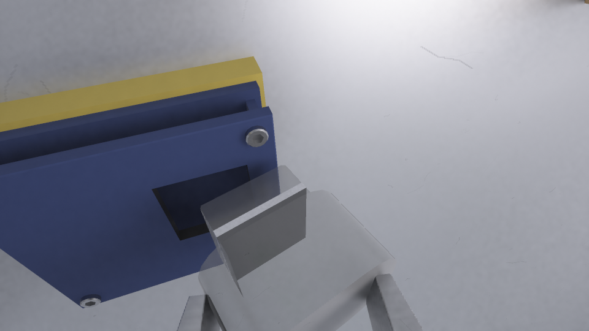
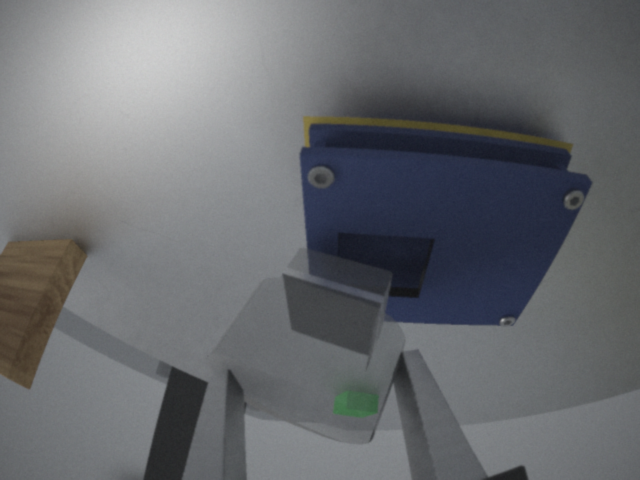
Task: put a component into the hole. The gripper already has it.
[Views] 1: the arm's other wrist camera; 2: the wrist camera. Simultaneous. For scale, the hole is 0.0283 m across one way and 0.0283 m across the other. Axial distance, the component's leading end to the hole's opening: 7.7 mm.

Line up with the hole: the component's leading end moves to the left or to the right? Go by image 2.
right
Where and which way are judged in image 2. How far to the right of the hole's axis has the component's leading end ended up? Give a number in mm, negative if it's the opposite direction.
-11.3
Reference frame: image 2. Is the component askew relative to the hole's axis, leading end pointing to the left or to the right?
right
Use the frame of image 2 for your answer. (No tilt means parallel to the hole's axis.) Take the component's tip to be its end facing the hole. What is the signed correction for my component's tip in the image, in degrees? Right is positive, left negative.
-16°
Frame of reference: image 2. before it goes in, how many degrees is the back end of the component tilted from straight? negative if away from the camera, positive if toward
+2°
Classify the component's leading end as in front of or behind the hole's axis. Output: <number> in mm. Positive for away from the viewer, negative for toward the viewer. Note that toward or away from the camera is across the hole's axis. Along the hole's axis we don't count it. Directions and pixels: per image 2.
+1.7
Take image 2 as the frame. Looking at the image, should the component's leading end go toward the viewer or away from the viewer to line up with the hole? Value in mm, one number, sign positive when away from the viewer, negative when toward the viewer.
-1.7
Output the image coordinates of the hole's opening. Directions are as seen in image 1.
[211, 205]
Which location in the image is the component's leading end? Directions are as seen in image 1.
[248, 210]
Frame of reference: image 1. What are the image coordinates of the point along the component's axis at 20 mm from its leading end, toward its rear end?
[283, 258]
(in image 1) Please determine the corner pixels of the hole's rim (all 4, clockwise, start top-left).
[151, 189], [247, 164], [257, 217], [180, 240]
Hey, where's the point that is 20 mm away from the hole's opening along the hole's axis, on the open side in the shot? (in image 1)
[221, 257]
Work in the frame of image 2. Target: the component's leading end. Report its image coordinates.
[344, 289]
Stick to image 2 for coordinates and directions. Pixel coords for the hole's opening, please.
[382, 268]
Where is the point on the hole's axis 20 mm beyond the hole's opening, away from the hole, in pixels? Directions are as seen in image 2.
[381, 321]
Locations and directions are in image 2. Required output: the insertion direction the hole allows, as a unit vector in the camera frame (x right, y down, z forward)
[0.13, -0.68, 0.72]
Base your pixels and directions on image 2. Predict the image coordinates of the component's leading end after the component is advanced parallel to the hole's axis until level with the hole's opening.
[346, 270]
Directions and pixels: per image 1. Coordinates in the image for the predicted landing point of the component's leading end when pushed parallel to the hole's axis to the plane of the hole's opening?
[243, 192]
